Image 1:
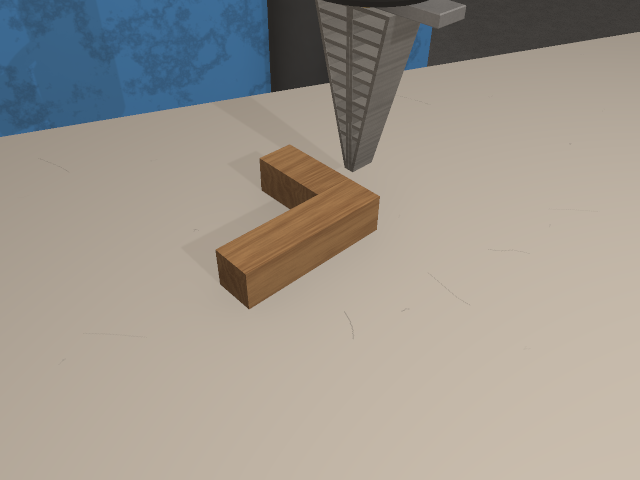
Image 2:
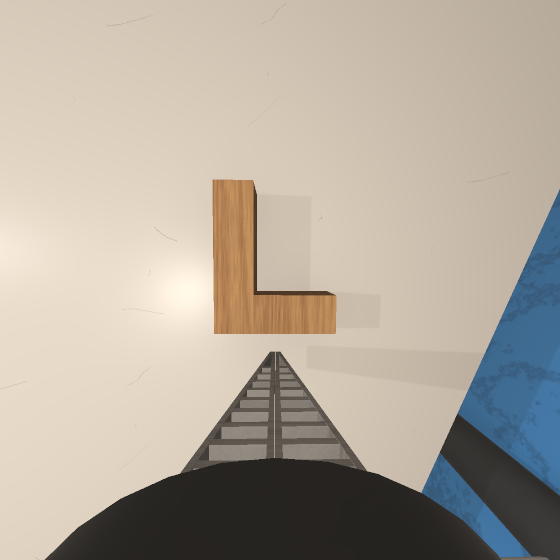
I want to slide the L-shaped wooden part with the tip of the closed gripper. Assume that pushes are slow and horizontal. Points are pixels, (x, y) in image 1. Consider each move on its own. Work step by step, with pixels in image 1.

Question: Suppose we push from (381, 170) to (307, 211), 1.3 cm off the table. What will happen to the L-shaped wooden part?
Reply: Center of mass: (302, 217)
The line of the push goes through the center of mass.
That leaves almost no lever to turn it.
Answer: It slides along with almost no turn.

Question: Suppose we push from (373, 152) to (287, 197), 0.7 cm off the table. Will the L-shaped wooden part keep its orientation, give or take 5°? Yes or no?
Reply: Center of mass: (302, 217)
Looking along the push, its line passes 2.3 cm right of the center of mass.
Pushing on the right turns it counterclockwise.
Answer: No

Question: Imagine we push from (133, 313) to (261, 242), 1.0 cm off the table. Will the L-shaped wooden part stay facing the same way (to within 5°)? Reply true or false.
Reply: Center of mass: (302, 217)
The line of the push goes through the center of mass.
That leaves almost no lever to turn it.
Answer: true

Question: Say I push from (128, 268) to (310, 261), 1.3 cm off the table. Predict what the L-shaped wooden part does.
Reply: Center of mass: (302, 217)
Looking along the push, its line passes 3.5 cm right of the center of mass.
Pushing on the right turns it counterclockwise.
Answer: It slides, and turns counterclockwise by about 40° (seen from above).

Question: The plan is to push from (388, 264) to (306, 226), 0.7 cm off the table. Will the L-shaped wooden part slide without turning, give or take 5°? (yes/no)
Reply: Center of mass: (302, 217)
The line of the push goes through the center of mass.
That leaves almost no lever to turn it.
Answer: yes

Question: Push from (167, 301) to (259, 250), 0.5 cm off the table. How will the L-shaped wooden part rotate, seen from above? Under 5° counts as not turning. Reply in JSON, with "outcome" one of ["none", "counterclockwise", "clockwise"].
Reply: Center of mass: (302, 217)
The line of the push goes through the center of mass.
That leaves almost no lever to turn it.
Answer: {"outcome": "none"}

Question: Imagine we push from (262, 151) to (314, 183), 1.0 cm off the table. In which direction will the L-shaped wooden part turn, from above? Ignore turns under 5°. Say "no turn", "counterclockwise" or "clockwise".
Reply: Center of mass: (302, 217)
Looking along the push, its line passes 2.5 cm left of the center of mass.
Pushing on the left turns it clockwise.
Answer: clockwise

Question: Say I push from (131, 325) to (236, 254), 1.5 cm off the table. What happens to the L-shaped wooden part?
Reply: Center of mass: (302, 217)
Looking along the push, its line passes 0.1 cm left of the center of mass.
That leaves almost no lever to turn it.
Answer: It slides along with almost no turn.
